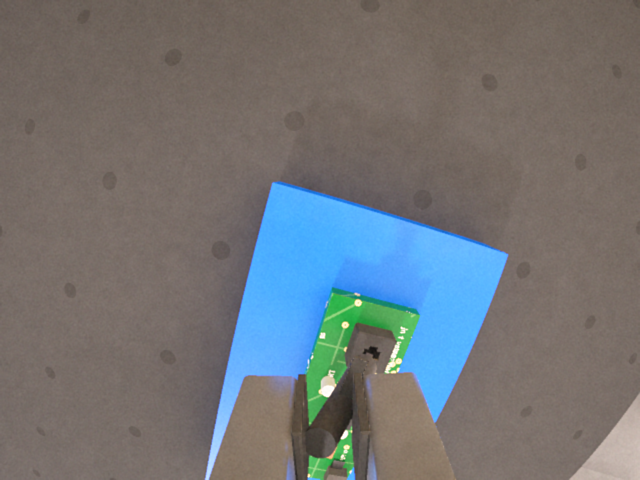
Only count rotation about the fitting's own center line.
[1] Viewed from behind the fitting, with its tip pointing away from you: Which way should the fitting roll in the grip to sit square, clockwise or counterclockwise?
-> counterclockwise
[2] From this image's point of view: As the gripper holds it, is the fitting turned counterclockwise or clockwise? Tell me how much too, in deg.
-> clockwise, 21°
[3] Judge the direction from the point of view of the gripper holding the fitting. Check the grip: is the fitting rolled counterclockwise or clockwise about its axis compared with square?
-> clockwise
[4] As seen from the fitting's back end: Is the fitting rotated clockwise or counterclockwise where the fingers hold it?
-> clockwise
